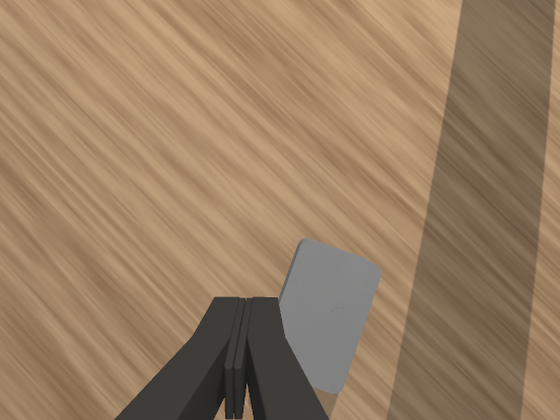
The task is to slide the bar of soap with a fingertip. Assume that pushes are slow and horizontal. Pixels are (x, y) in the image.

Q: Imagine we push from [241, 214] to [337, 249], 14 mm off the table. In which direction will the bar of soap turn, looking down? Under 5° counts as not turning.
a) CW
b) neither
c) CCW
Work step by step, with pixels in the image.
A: In the image, it goes mostly right.
The center of mass is at [319, 310].
The push's line passes above the center of mass.
Pushing right, above the center of mass, turns it clockwise.
Answer: a
